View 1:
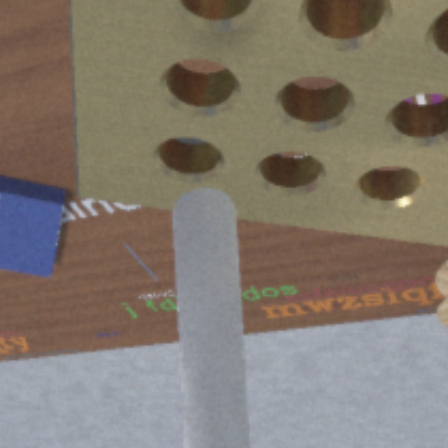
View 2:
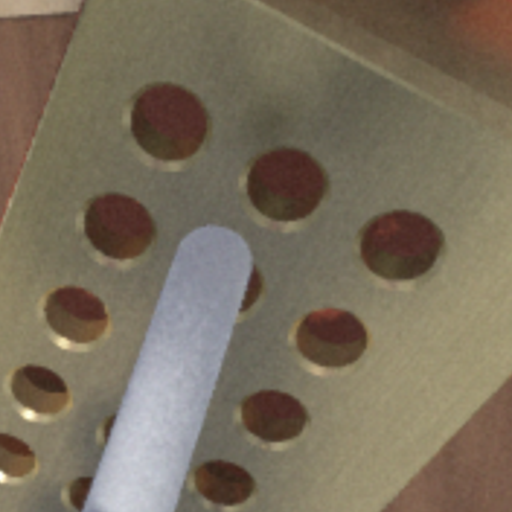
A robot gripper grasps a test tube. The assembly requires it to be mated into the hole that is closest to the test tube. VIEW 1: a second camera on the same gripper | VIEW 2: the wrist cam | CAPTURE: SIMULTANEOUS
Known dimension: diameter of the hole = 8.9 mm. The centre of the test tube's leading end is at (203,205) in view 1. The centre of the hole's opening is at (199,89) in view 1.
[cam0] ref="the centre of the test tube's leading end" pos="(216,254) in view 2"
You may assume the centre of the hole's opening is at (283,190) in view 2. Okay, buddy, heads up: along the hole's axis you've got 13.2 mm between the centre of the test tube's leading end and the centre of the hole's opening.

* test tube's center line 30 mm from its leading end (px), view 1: (216,421)
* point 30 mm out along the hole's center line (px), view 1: (181,310)
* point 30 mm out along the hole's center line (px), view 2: (224,356)
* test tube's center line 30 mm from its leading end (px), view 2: (144,465)
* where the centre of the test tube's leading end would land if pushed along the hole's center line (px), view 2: (242,187)
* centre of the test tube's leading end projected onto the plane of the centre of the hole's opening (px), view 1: (211,113)
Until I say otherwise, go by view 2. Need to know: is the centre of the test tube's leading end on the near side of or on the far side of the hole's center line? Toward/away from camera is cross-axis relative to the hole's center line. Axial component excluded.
far side
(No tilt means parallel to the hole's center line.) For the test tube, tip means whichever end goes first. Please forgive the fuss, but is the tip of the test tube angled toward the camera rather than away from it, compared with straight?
Yes
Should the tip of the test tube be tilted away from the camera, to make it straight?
Yes
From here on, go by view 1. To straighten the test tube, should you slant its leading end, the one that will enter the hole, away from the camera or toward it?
toward
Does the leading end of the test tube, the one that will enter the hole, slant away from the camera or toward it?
away
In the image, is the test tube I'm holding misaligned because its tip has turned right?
No
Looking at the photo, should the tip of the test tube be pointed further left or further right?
It should be pointed further right.
